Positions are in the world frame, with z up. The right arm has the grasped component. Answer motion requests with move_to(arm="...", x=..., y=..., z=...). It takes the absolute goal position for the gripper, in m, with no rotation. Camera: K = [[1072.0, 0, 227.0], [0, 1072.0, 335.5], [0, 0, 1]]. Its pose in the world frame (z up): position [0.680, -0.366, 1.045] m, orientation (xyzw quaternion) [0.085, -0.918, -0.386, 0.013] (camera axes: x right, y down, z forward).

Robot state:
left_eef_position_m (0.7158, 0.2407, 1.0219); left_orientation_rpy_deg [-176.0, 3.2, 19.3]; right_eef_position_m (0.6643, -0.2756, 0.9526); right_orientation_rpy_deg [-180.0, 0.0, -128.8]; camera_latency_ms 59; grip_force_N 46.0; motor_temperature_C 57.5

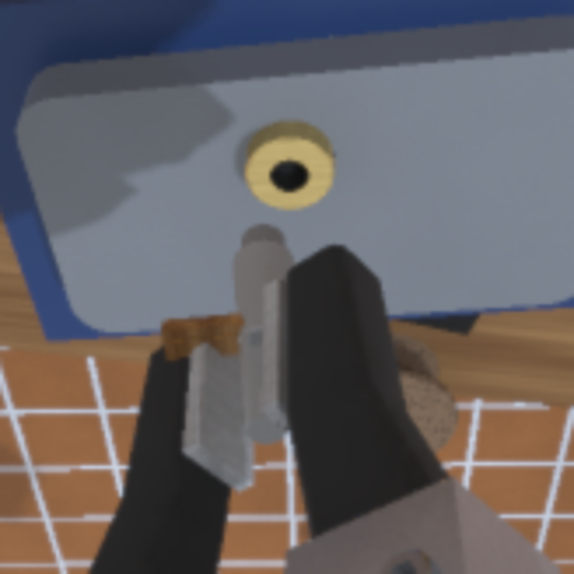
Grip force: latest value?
46.0 N

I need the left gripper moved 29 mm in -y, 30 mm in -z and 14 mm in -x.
move_to(arm="left", x=0.7018, y=0.2117, z=0.9919)
